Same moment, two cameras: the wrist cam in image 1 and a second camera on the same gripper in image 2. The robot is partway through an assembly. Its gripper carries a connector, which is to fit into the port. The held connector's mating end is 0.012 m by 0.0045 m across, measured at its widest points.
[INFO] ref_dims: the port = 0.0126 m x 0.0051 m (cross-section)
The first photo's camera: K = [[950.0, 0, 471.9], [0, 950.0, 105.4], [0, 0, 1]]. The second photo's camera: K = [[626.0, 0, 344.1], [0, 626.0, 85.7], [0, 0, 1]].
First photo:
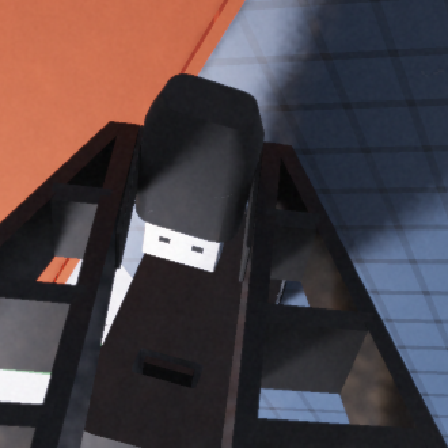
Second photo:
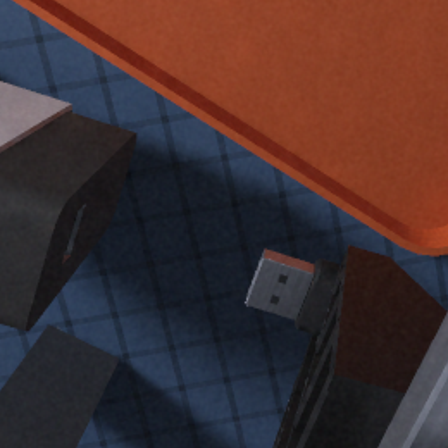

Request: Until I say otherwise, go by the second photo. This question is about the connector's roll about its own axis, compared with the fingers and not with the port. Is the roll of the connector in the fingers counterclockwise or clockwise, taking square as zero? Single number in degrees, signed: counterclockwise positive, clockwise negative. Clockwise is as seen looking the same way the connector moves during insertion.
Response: -11

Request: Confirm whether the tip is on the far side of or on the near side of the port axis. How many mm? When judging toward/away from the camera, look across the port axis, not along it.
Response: far side, 2 mm

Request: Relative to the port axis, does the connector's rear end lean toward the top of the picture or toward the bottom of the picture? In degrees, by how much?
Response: down, 1°

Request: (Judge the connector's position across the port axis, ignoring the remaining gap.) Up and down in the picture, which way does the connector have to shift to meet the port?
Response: Down
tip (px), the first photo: (182, 251)
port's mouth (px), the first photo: (167, 368)
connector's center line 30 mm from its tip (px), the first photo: (202, 143)
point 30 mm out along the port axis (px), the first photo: (179, 293)
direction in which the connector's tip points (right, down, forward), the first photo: [-0.31, 0.62, 0.72]
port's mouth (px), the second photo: (73, 234)
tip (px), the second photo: (254, 276)
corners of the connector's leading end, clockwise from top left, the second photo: (264, 247), (262, 257), (245, 305), (247, 294)
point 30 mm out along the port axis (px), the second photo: (211, 275)
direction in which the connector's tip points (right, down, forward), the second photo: [-0.94, -0.33, -0.12]
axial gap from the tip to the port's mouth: 39 mm
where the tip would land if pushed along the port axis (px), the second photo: (79, 224)
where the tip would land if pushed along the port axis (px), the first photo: (166, 353)

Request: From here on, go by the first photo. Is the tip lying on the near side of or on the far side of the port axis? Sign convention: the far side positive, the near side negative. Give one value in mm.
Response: 3

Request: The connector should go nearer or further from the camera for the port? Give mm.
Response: Nearer, 3 mm.
